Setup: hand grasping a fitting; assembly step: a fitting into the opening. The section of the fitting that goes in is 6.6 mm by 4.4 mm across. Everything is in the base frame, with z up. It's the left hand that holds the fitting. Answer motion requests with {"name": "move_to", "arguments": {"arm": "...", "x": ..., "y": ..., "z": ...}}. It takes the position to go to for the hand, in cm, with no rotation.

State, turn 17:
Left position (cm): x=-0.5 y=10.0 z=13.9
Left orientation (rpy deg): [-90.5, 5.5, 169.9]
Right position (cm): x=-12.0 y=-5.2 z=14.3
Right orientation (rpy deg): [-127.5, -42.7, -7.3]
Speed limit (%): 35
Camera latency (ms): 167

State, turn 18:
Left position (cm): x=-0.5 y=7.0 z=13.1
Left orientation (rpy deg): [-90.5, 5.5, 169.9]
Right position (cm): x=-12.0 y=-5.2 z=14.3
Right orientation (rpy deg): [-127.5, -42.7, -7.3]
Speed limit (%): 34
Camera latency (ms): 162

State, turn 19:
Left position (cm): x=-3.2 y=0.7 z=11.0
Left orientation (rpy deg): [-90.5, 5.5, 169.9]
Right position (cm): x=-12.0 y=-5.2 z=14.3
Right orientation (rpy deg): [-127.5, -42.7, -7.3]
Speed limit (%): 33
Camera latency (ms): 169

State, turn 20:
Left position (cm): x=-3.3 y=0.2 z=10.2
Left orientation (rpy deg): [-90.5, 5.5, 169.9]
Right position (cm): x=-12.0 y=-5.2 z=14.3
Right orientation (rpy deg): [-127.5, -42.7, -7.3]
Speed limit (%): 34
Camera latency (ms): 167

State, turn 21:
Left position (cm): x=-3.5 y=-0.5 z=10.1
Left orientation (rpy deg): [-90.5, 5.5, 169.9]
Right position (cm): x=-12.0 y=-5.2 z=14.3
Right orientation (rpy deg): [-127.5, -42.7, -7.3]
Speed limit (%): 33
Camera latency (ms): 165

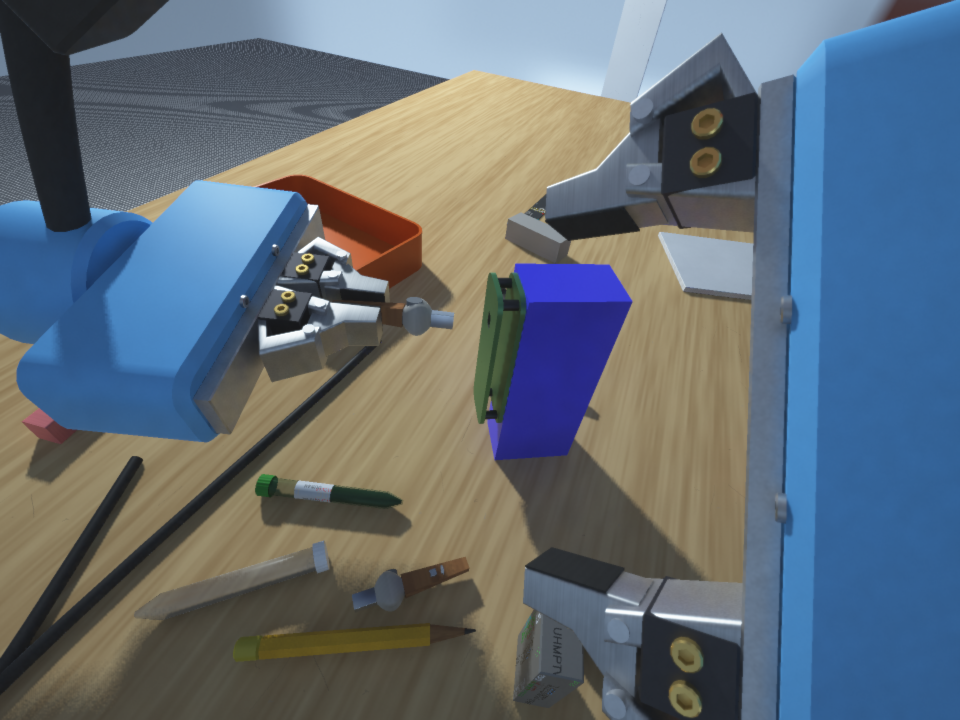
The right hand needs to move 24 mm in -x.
{"name": "move_to", "arguments": {"arm": "right", "x": -14.4, "y": -5.2, "z": 14.3}}
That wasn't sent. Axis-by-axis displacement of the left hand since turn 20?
x=-0.2 y=-0.7 z=-0.1
